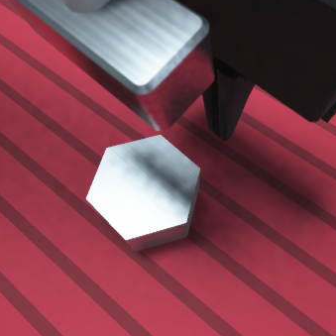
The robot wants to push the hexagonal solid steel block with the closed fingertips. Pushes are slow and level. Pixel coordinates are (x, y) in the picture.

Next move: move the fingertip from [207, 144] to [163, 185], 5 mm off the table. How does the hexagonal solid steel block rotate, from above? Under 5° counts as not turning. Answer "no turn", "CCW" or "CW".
no turn
